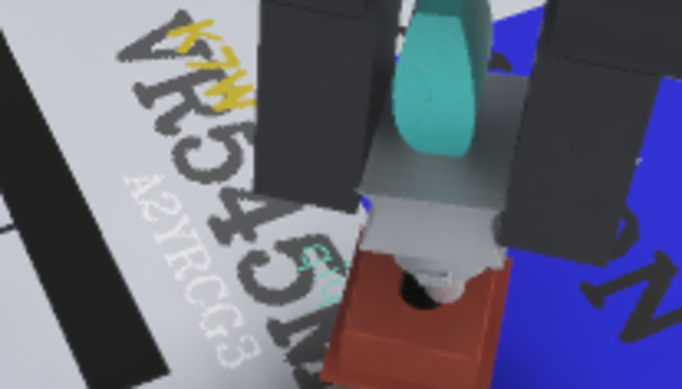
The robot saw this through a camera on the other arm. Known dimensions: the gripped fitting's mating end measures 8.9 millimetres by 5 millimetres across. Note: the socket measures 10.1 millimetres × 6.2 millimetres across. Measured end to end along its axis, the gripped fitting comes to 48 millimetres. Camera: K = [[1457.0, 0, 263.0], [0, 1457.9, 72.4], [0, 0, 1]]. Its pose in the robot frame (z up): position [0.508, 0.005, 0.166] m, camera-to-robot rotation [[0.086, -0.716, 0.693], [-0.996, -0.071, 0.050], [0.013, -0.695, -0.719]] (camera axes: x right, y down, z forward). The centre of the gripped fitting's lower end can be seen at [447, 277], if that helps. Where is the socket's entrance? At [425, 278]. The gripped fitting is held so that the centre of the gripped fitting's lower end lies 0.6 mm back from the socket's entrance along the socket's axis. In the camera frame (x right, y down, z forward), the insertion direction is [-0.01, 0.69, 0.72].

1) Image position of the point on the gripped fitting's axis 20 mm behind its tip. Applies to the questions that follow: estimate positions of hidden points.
[445, 171]
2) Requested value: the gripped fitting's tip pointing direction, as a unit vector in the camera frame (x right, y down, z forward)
[0.09, 0.74, 0.66]
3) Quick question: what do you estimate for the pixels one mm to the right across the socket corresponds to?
7.7
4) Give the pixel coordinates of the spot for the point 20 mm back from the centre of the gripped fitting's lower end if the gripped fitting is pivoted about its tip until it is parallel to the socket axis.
[464, 180]
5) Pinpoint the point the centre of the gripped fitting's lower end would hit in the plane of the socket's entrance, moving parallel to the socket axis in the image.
[446, 280]
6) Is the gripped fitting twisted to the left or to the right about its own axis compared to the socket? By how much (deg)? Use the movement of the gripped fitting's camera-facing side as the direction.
0°
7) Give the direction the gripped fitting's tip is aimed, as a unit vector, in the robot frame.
[-0.07, -0.11, -0.99]
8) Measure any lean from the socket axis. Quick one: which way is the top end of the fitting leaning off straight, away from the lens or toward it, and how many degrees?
Away from the lens, 3°
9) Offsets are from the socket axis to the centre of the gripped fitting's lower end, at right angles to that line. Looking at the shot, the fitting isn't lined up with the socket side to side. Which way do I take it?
Left
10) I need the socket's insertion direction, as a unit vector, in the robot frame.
[0.00, 0.00, -1.00]
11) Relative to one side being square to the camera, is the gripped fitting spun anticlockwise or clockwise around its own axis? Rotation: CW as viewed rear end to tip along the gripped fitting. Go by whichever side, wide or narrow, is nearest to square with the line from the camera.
clockwise
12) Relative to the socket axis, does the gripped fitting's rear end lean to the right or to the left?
left
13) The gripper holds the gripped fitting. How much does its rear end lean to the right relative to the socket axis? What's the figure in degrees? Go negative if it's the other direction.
-7
